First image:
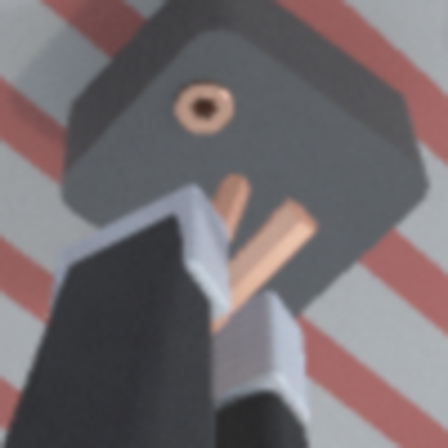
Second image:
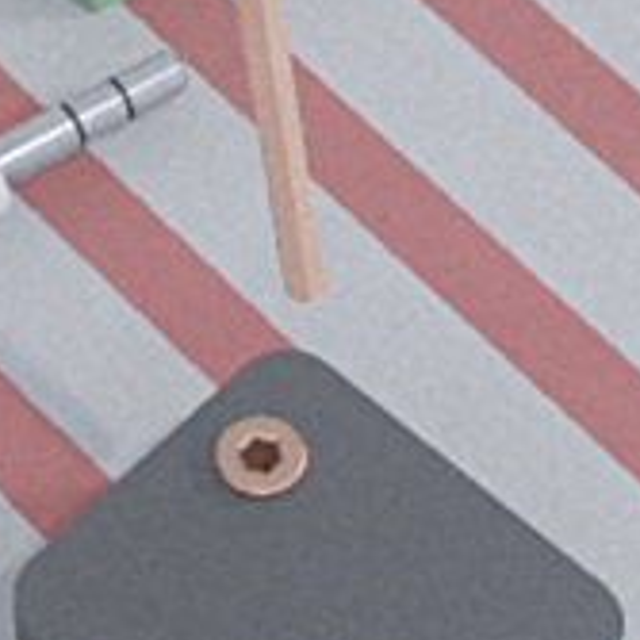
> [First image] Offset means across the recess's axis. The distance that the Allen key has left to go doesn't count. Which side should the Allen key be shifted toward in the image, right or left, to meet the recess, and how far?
Left, 5 mm

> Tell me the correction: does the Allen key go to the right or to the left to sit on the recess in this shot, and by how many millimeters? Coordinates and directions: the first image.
To the left, 5 millimeters

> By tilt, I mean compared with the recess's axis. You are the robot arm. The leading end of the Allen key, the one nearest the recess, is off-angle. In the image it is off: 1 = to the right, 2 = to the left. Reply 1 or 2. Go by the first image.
1

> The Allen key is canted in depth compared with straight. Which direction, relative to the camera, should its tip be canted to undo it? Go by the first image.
Toward the camera

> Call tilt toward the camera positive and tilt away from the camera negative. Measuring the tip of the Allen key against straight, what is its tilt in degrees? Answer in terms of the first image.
-19°

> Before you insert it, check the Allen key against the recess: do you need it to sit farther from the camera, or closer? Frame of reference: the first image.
Farther

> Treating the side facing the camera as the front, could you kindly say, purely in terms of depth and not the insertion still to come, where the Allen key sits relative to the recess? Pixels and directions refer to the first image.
In front of it

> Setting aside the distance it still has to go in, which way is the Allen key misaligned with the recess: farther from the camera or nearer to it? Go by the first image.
Nearer
